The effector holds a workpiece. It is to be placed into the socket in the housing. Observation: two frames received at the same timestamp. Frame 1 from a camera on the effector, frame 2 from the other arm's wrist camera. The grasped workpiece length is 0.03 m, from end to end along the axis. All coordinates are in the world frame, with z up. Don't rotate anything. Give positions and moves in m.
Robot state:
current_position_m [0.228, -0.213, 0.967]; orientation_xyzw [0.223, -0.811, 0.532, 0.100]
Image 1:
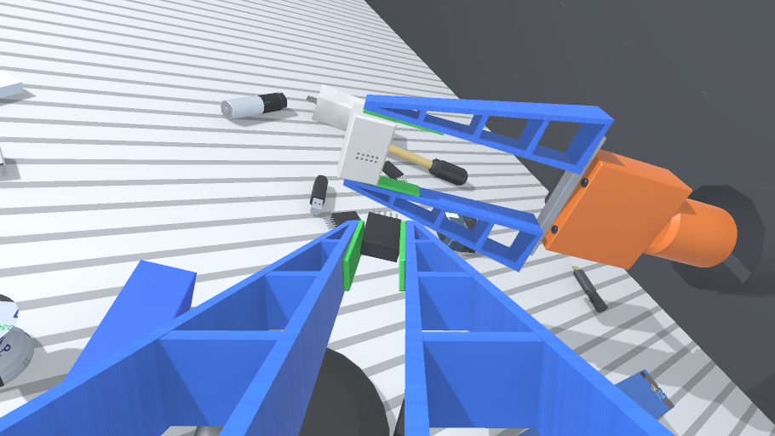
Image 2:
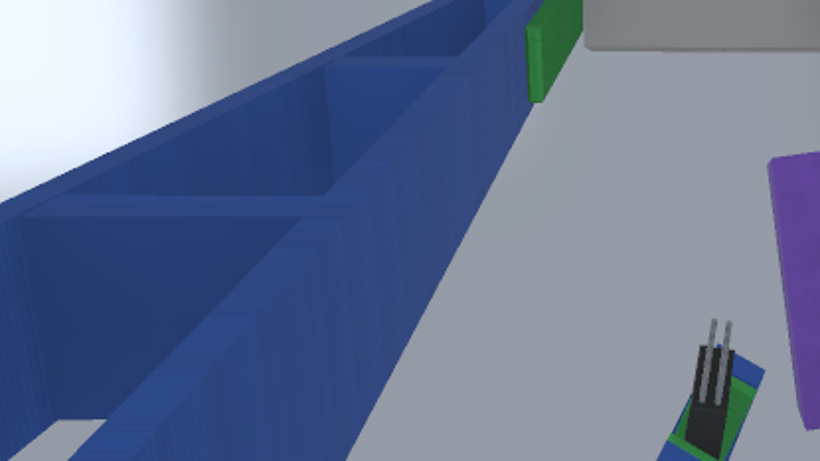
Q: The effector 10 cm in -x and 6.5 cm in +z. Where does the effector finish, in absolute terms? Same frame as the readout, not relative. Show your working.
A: Now at [0.228, -0.213, 0.967]
Move by [-0.100, 0.000, 0.065]
x: 0.228 - 0.100 = 0.128
y: -0.213 + 0.000 = -0.213
z: 0.967 + 0.065 = 1.032
=> [0.128, -0.213, 1.032]
